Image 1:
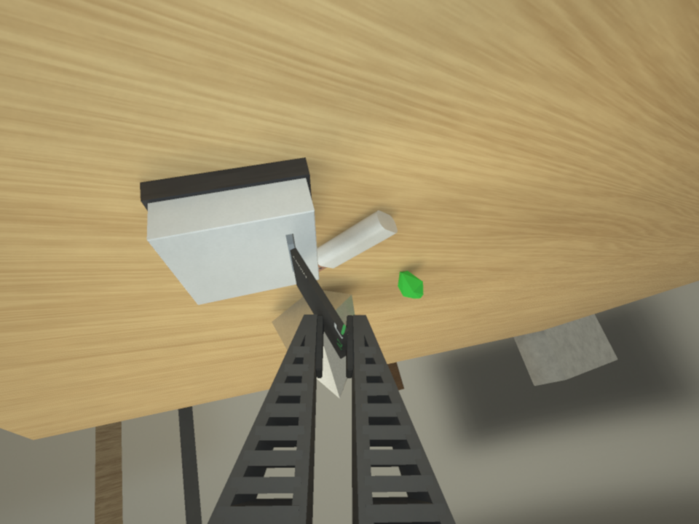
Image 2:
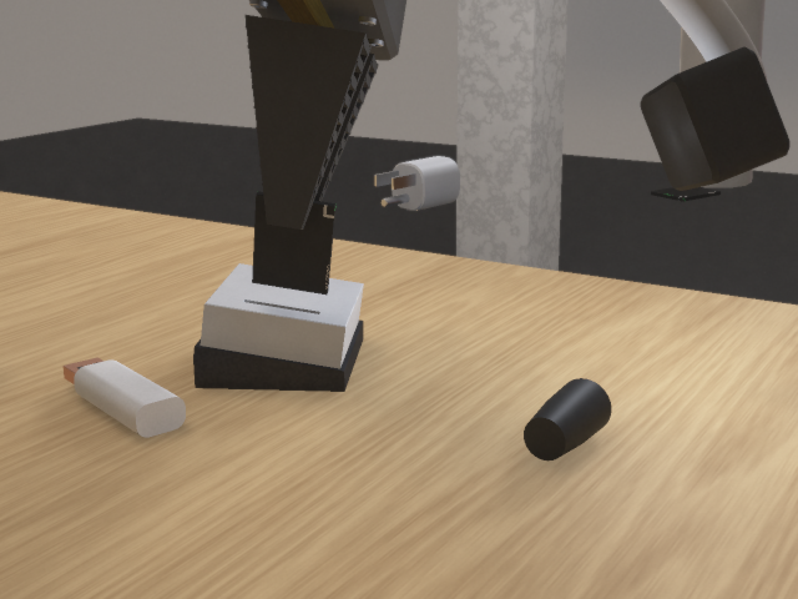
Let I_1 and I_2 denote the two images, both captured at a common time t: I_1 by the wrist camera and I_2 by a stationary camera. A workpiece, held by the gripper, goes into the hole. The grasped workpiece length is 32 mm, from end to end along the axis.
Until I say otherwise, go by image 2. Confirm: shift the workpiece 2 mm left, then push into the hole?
No. Tilt the workpiece's rear end 2° right and 17° to the far side, pivoting on its leading end. Then make that move, and guide it straight in.
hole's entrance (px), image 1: (293, 254)
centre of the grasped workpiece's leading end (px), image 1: (296, 267)
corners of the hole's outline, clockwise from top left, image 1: (285, 234), (293, 233), (299, 270), (292, 272)
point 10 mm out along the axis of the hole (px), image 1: (298, 278)
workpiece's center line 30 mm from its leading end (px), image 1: (340, 341)
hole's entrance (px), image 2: (281, 306)
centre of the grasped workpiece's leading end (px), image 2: (290, 287)
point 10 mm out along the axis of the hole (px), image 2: (285, 276)
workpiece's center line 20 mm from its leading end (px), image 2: (293, 233)
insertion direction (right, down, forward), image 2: [-0.14, 0.94, 0.30]
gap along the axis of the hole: 7 mm
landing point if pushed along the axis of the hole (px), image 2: (287, 307)
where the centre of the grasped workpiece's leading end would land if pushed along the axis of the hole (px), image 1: (292, 251)
